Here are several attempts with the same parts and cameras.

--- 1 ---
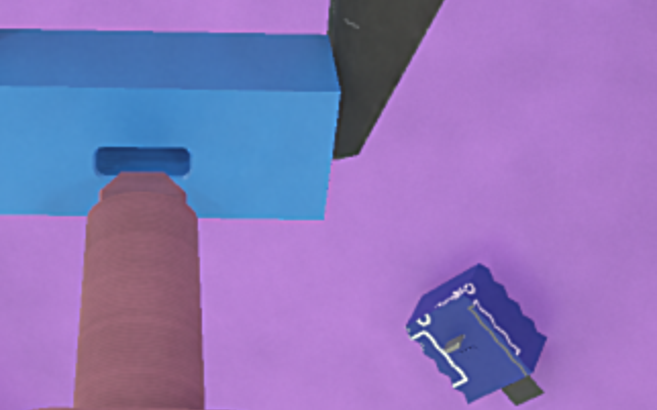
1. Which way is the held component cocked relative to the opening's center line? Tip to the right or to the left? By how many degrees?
0.0°

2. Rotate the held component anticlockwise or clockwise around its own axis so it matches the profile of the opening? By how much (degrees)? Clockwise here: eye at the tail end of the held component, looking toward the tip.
0.0°
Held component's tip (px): (143, 177)
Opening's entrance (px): (143, 163)

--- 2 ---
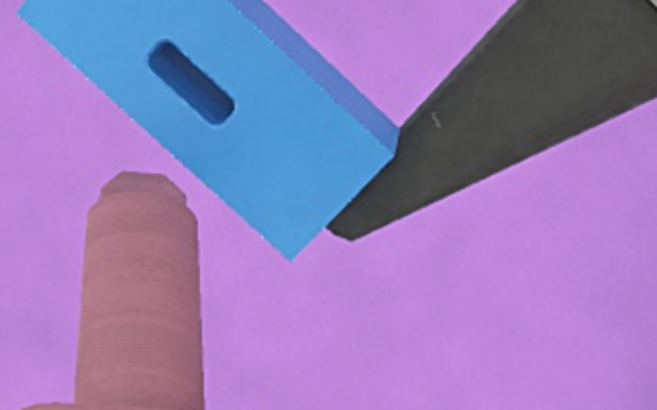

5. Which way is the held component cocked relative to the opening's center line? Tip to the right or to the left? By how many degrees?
Left, 11.5°

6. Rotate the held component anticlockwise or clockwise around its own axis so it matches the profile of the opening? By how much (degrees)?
Clockwise, 32.4°
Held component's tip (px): (143, 177)
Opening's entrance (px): (190, 84)

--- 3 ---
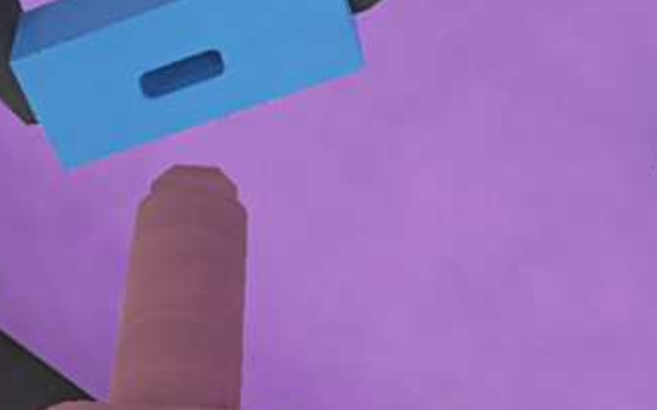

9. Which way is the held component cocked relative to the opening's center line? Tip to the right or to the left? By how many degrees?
Right, 2.4°

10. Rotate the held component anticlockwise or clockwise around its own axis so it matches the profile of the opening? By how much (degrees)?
Anticlockwise, 22.9°
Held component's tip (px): (196, 170)
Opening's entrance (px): (182, 75)

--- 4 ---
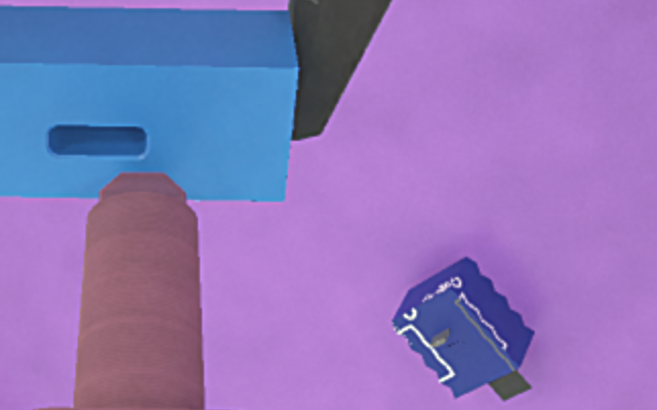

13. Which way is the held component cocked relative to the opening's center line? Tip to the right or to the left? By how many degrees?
0.0°

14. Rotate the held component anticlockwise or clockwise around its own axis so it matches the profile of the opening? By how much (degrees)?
0.0°
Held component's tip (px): (143, 177)
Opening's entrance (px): (97, 142)
